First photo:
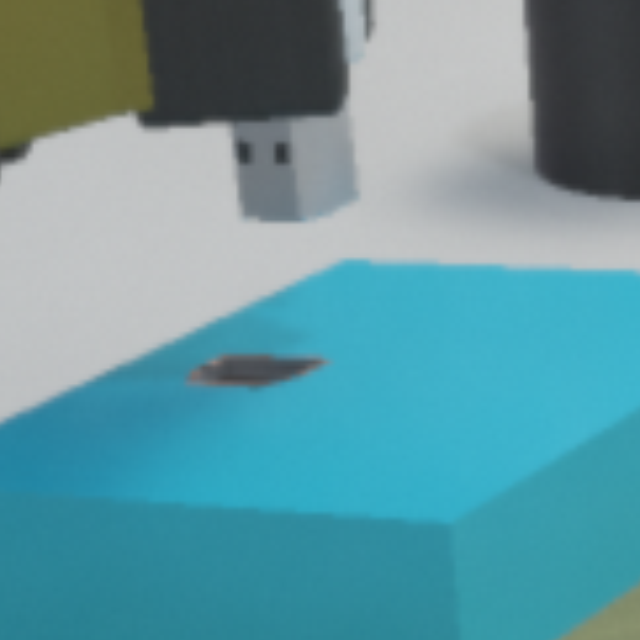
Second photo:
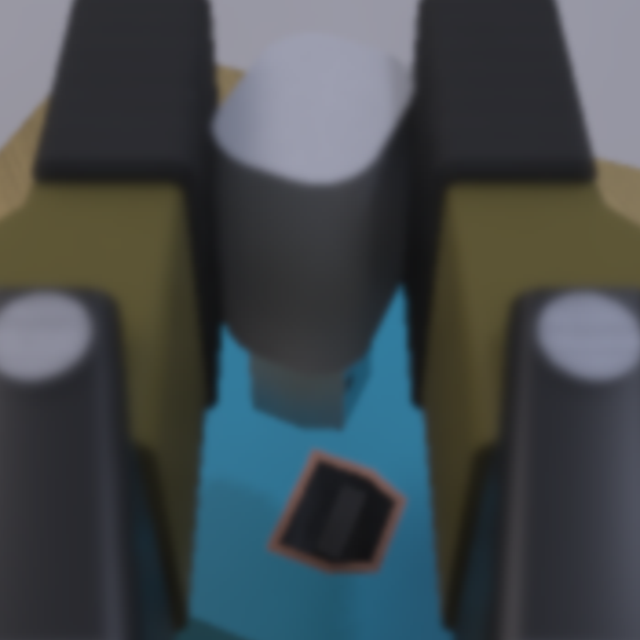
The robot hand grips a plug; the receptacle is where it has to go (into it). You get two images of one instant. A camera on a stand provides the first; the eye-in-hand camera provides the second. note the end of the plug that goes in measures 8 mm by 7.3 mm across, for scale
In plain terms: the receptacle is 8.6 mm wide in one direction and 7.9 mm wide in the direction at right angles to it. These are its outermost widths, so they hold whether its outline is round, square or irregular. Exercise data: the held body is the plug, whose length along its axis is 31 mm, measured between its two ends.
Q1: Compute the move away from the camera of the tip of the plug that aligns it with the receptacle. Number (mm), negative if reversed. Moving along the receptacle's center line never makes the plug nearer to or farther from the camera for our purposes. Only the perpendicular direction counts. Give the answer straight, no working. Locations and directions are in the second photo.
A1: -4.5
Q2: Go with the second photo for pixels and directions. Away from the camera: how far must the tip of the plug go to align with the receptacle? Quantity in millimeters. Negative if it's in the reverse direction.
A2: -4.5
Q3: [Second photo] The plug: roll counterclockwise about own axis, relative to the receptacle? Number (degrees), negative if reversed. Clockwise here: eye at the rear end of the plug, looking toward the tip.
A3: -2
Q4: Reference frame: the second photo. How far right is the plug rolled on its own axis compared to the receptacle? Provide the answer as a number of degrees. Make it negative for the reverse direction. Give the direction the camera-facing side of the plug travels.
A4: -2
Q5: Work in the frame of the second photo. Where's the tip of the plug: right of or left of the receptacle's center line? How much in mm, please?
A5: 1.3 mm left
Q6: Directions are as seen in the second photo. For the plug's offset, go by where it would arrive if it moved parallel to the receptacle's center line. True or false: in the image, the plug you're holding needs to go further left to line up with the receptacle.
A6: False
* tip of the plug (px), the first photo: (294, 210)
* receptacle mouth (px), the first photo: (251, 371)
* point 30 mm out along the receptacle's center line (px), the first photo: (218, 5)
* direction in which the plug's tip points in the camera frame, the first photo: [0.10, 0.95, 0.30]
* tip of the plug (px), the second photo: (315, 387)
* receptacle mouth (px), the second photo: (340, 516)
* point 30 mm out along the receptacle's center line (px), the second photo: (325, 296)
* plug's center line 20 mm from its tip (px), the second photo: (315, 224)
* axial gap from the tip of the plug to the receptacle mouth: 12.8 mm
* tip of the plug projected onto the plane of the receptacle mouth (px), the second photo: (322, 470)
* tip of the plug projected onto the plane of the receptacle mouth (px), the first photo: (307, 363)
